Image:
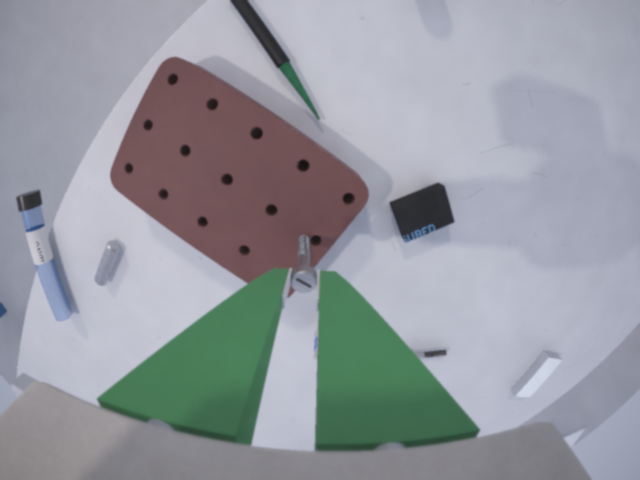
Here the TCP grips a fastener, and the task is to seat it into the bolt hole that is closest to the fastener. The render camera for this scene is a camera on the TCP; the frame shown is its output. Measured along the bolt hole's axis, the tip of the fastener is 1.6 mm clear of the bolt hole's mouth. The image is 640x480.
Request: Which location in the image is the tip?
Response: [304, 239]
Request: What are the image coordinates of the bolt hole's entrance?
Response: [315, 240]
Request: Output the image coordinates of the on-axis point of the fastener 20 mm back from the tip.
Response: [304, 258]
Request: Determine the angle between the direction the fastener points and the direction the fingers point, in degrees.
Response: 12
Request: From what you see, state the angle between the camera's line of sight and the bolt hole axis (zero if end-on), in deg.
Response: 22
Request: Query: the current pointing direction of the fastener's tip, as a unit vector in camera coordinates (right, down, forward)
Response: [-0.05, -0.45, 0.89]
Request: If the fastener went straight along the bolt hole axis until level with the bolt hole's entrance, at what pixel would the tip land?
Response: [304, 238]
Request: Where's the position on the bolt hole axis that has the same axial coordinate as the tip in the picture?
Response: [315, 241]
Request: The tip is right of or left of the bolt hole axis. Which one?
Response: Left
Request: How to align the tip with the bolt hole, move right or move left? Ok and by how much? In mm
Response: 6.5 mm right
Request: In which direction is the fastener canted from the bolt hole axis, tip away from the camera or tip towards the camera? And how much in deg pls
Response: 5 degrees towards
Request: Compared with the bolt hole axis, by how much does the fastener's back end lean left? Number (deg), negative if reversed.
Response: -4
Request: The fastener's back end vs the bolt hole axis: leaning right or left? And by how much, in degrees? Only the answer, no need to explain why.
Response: 4 degrees right
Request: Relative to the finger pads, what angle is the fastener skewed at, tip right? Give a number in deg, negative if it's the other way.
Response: -4
